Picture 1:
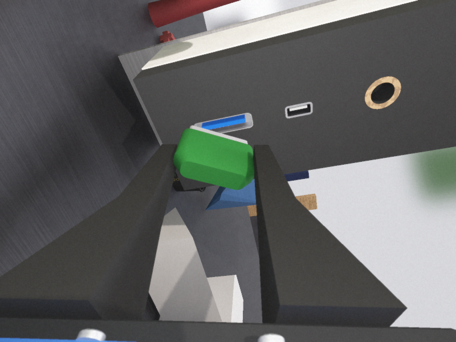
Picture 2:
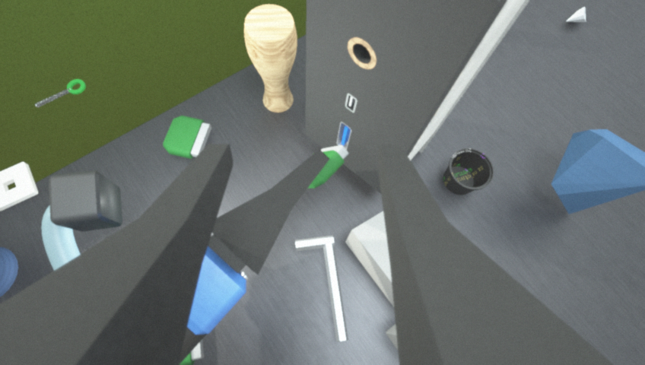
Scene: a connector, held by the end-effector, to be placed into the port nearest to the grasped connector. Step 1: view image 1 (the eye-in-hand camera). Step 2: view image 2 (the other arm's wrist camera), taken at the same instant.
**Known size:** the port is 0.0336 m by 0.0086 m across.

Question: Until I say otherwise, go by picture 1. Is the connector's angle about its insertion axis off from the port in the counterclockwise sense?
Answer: No.

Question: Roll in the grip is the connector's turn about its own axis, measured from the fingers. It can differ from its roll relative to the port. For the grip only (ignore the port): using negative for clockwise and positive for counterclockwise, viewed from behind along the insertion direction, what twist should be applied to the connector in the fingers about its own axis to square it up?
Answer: 17.6°

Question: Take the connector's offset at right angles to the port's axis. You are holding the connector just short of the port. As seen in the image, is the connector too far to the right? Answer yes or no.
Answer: No

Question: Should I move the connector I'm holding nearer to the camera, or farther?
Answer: I should move it nearer.
